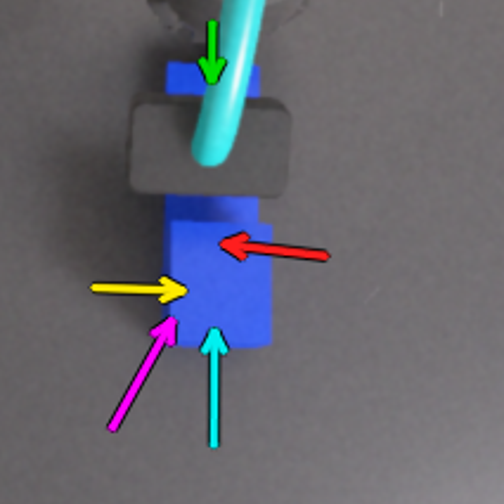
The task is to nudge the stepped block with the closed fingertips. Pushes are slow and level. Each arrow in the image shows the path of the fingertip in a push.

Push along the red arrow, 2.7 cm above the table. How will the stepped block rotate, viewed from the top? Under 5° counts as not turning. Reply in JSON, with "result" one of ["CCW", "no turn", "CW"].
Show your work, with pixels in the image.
The push goes from [325, 256] to [225, 244].
In the image, it goes mostly left.
The center of mass is at [213, 246].
The push's line passes through the center of mass.
Pushing left, through the center of mass, slides it with almost no turn.
Answer: {"result": "no turn"}
